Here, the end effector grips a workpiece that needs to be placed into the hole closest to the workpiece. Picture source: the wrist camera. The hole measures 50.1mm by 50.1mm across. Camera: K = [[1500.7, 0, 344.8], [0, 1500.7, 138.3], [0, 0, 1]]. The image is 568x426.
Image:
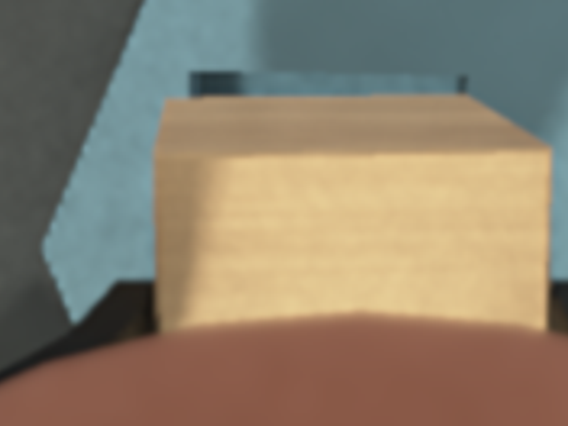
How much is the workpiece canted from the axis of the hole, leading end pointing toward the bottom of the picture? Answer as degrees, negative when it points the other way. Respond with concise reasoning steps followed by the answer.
Leading end at (317,243)
30 mm back along its center line: (333,286)
If it were straight, that would be at (313,284)
The difference has a component of 2.0 px toward the bottom of the picture
At about 6.85 px/mm, that's 2.0 / 6.85 = 0.3 mm
Its rear end leans asin(0.3 / 30) = 1° that way, so its leading end points toward the top of the picture
=> -1

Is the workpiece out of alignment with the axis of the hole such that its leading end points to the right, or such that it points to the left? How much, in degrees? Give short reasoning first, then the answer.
Leading end at (317,243)
30 mm back along its center line: (333,286)
If it were straight, that would be at (313,284)
The difference has a component of 19.4 px to the right
At about 6.99 px/mm, that's 19.4 / 6.99 = 2.8 mm
Its rear end leans asin(2.8 / 30) = 5° that way, so its leading end points to the left
=> left, 5°

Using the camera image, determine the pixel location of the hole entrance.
(325,210)

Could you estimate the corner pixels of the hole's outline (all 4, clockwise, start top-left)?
(188,70), (467,76), (459,347), (186,342)

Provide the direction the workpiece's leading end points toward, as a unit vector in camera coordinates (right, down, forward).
[-0.09, -0.14, 0.99]

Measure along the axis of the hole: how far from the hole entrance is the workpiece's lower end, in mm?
Can't tell exactly when looking along the axis: about 21 to 50 mm. A look from the side would help.

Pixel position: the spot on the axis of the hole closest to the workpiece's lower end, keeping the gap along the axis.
(323,241)

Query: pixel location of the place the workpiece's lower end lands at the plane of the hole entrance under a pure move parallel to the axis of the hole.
(320,213)
